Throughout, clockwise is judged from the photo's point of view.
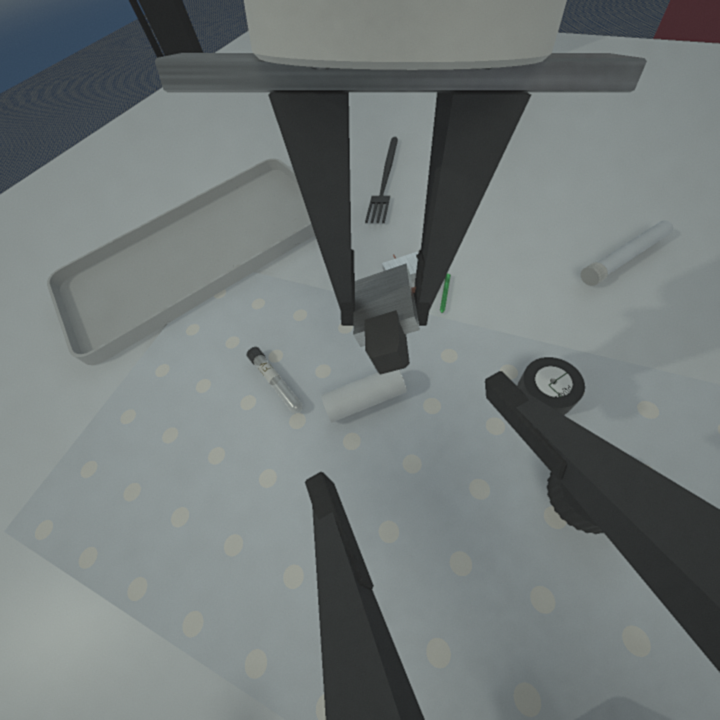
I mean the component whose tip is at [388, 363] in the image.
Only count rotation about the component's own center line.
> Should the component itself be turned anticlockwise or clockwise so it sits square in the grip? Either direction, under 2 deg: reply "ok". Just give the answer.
clockwise
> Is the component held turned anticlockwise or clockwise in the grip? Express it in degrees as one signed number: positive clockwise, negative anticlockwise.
-22
